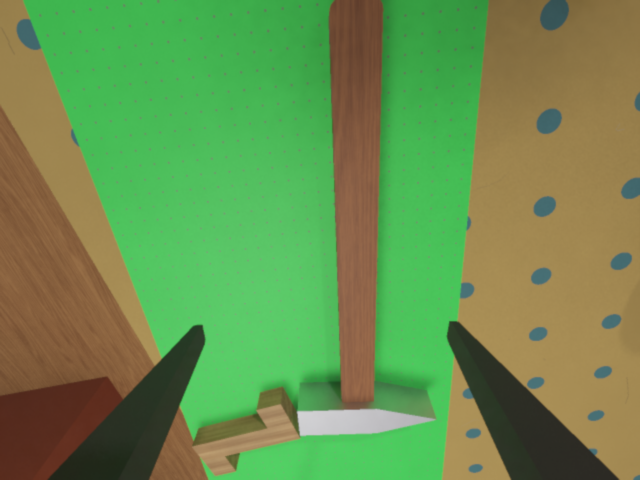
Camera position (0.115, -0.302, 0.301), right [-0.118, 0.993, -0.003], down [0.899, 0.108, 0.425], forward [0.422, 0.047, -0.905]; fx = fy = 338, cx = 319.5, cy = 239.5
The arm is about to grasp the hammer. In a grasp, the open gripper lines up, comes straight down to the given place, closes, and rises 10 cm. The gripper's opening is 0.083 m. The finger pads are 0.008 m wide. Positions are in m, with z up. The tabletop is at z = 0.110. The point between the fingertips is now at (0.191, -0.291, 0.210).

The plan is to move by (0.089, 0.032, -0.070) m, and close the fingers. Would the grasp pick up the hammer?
No.

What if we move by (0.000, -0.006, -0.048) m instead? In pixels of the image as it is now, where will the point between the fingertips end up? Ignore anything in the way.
(311, 260)

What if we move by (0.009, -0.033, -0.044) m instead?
(252, 274)
